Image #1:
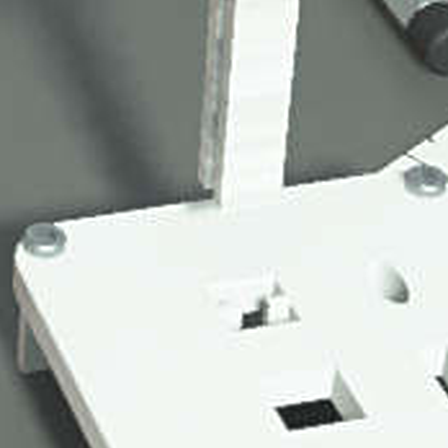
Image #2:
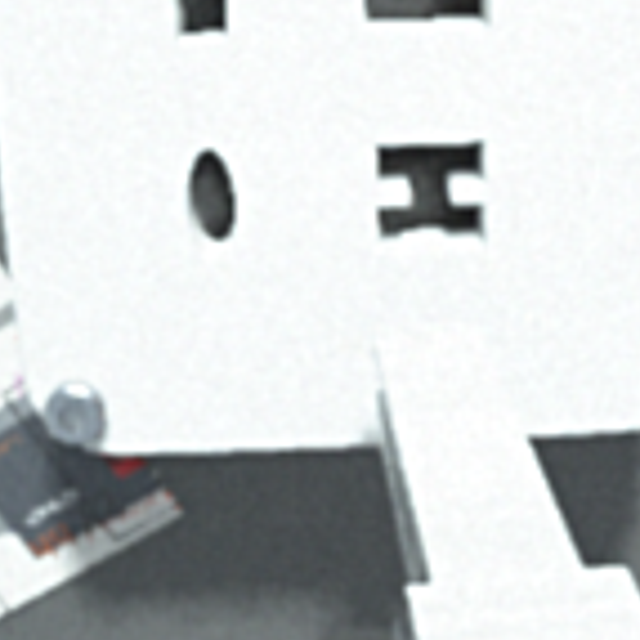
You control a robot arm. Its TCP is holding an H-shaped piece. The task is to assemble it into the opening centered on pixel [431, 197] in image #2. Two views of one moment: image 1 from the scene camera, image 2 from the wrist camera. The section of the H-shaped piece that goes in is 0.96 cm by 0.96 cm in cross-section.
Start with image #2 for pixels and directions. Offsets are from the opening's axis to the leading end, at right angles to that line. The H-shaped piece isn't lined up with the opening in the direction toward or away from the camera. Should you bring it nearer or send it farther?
Nearer
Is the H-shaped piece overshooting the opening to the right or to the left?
left
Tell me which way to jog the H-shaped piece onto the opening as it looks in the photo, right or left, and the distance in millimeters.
Right, 4.7 millimeters
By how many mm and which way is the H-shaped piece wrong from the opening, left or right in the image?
4.7 mm left
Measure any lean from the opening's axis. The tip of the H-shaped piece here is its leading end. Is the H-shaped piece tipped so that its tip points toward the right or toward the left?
Its tip points toward the left.
